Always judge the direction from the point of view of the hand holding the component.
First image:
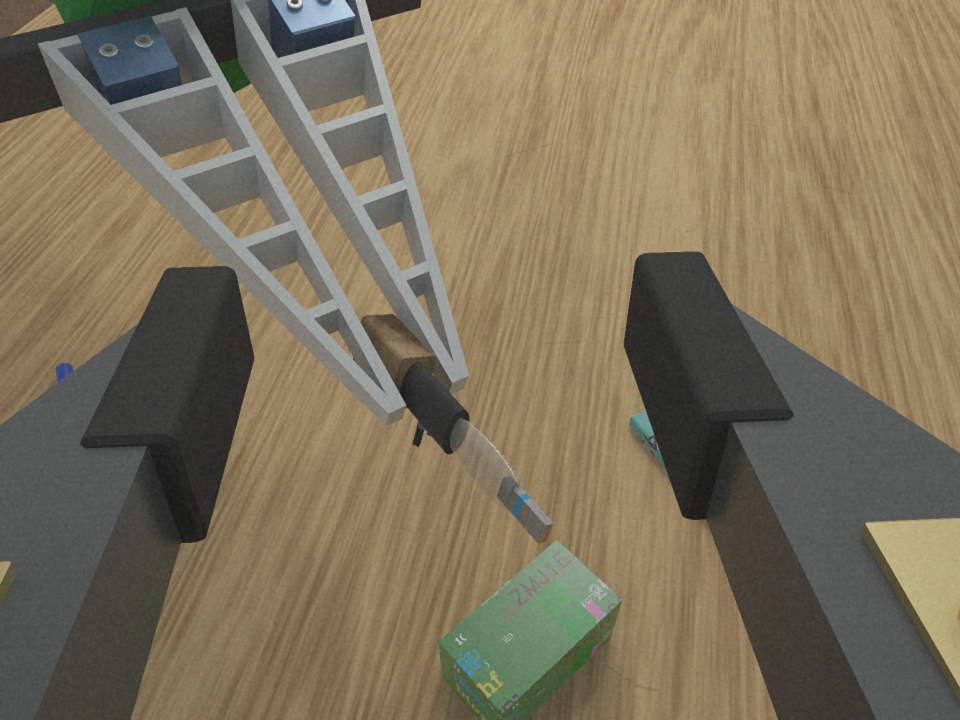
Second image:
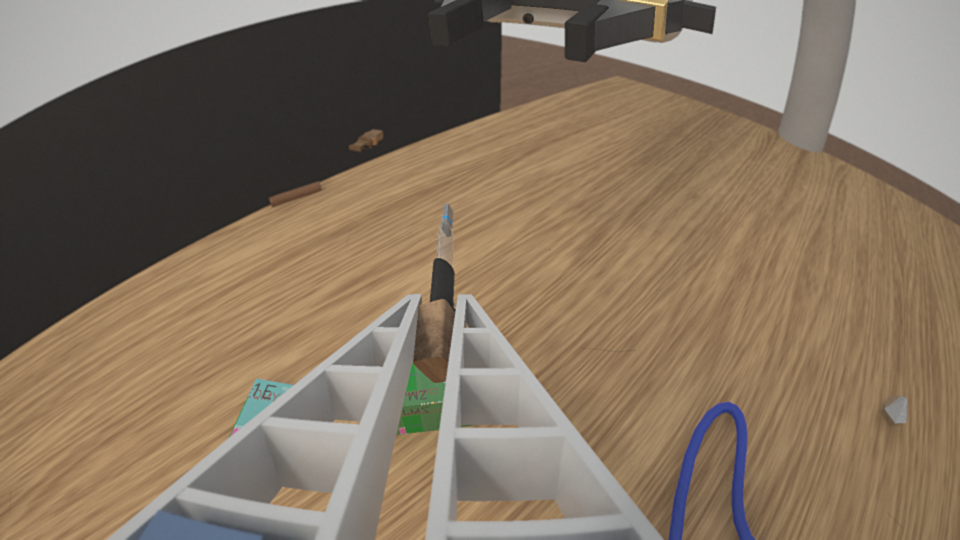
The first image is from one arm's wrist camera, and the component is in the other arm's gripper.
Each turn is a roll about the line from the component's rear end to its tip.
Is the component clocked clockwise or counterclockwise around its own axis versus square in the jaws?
counterclockwise
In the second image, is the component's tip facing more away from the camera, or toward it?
away
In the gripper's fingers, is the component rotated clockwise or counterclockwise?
counterclockwise
